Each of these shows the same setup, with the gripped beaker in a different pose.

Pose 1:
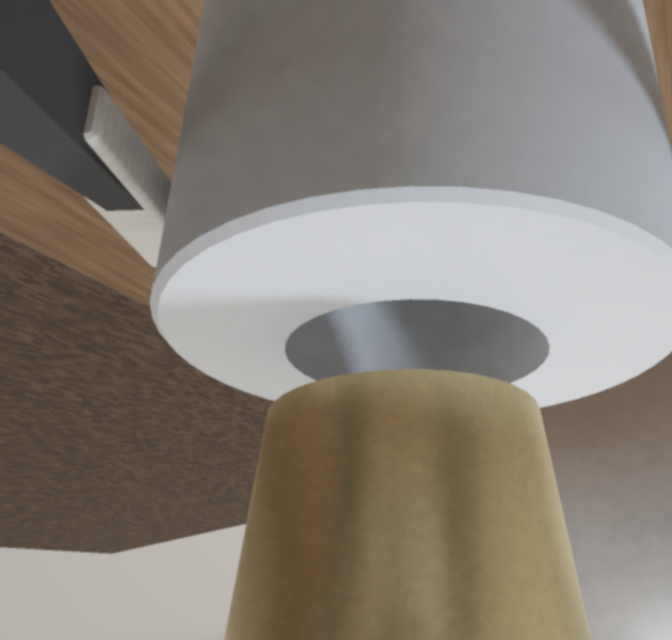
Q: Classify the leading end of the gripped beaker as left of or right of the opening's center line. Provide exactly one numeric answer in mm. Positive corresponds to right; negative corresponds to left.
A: -1.9
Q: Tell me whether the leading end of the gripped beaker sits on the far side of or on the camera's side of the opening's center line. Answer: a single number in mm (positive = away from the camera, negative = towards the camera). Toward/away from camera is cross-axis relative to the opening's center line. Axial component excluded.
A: -3.7
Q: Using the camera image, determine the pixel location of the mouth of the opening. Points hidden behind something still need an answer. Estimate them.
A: (417, 357)

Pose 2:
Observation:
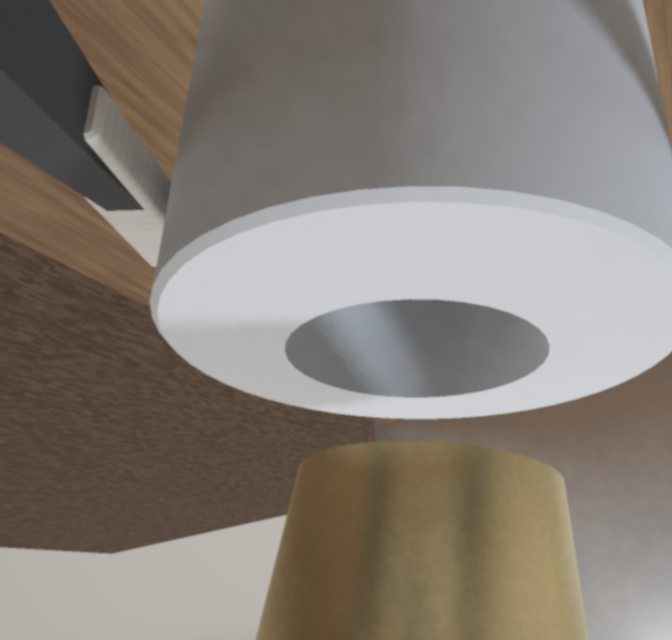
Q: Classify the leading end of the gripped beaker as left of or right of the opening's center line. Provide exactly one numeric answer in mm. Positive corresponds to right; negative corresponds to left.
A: 1.8
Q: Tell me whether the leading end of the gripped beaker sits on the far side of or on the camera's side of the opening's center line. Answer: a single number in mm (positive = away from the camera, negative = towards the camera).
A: 1.9
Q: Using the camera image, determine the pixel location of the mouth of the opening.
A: (417, 357)

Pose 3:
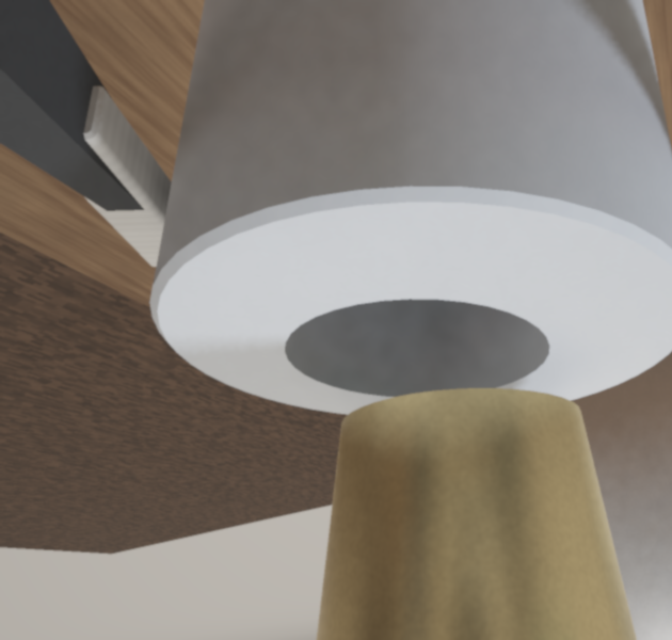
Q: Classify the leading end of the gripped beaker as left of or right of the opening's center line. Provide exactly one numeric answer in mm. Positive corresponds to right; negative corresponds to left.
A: 6.4
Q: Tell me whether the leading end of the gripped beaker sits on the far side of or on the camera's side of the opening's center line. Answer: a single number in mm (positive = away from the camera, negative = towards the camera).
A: 8.7
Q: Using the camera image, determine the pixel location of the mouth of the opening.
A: (417, 357)

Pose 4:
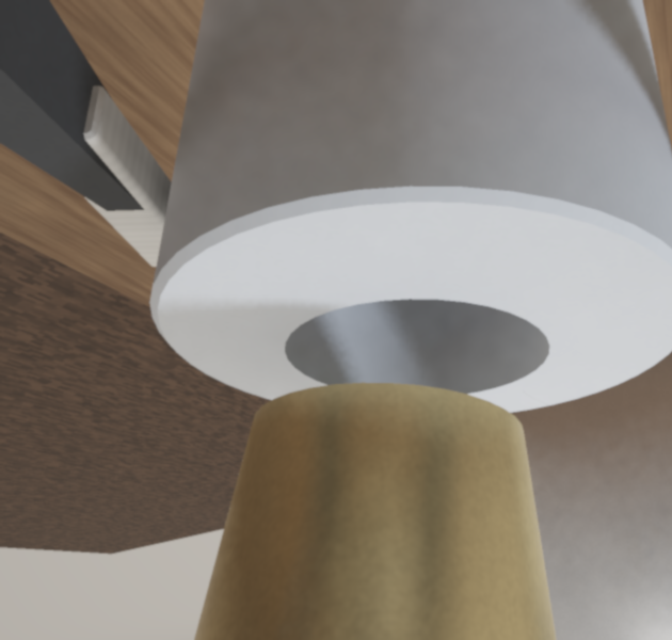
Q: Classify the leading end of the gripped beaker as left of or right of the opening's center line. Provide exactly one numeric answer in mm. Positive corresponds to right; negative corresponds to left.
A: -4.0
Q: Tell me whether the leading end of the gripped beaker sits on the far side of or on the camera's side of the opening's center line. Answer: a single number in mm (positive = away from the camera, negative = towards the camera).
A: -2.3
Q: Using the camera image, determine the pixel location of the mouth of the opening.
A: (417, 357)

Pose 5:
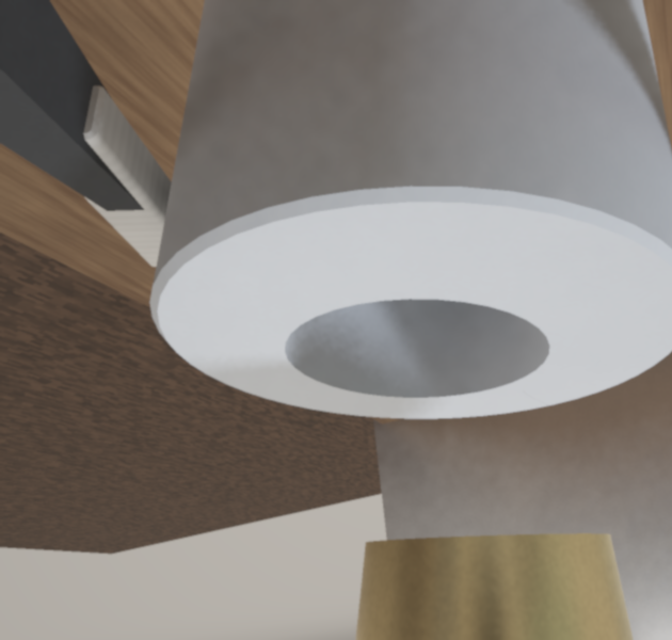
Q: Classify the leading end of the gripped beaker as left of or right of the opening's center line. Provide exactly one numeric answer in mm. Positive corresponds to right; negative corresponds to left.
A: 9.7
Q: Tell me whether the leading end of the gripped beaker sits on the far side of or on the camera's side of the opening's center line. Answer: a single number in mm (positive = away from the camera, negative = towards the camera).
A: 14.4
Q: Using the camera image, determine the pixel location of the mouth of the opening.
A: (417, 357)

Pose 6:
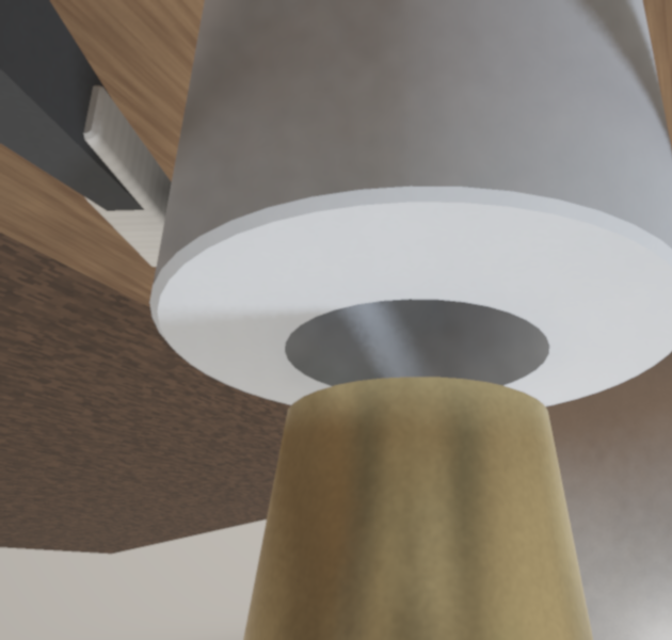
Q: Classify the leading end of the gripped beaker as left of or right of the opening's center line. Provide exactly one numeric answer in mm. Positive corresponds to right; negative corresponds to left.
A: 0.0
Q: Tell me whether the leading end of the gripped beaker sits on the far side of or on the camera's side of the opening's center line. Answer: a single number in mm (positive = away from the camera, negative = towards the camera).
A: 0.0
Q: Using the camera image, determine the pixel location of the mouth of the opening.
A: (417, 357)

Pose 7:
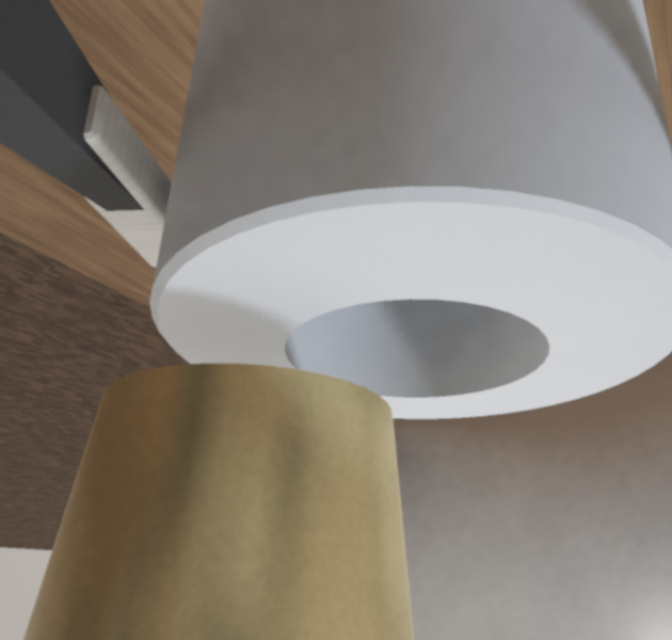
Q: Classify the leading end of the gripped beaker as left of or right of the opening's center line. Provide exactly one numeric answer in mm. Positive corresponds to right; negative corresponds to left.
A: -22.5
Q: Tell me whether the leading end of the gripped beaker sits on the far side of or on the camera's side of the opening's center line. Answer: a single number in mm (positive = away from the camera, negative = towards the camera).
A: -4.0
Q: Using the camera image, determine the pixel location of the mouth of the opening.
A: (417, 357)
